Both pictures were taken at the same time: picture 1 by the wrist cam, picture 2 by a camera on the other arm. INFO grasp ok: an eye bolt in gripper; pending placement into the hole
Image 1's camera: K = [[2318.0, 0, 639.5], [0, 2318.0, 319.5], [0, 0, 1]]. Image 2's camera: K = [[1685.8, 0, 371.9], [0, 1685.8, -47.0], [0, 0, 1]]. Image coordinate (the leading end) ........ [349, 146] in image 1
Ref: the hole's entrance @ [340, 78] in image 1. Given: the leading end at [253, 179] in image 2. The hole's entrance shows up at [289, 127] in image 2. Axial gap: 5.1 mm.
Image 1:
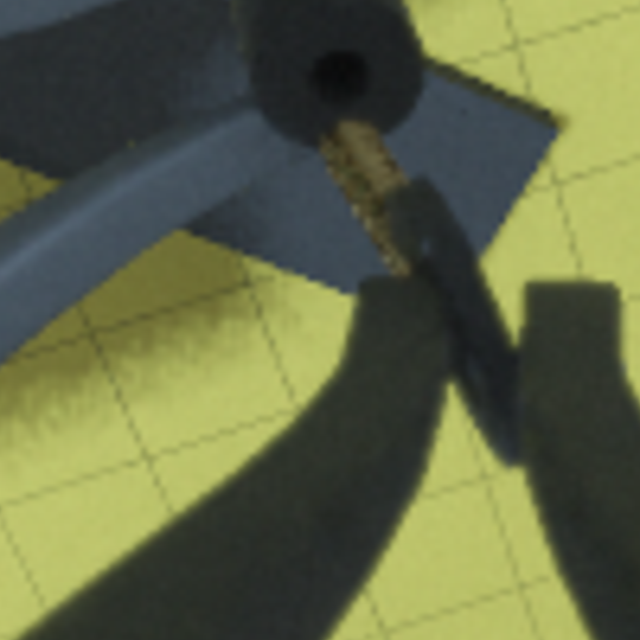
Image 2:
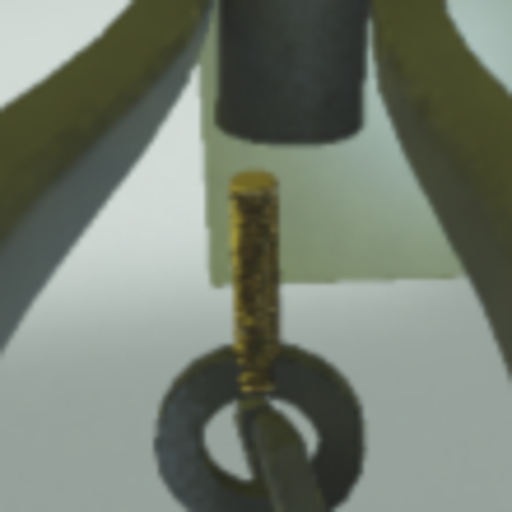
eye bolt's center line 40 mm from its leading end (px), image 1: [512, 399]
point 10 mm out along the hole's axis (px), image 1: [359, 140]
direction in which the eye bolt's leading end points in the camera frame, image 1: [-0.38, -0.49, 0.79]
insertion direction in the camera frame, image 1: [-0.25, -0.58, 0.78]
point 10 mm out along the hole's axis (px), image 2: [286, 225]
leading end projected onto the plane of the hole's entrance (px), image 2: [254, 128]
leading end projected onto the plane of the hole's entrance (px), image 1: [339, 114]

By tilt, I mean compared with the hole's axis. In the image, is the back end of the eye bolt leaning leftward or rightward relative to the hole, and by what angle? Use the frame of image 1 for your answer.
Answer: Rightward, 8°

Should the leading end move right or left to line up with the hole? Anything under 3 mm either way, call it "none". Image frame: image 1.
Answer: none

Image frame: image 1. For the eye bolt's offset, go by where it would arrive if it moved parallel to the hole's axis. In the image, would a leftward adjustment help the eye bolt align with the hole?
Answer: No

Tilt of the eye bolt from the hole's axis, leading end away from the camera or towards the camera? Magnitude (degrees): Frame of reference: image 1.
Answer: away, 3°

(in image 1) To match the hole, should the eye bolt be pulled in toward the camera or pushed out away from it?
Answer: Pulled in

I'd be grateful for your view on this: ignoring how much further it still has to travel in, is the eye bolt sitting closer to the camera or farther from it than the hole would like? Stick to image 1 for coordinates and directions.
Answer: farther
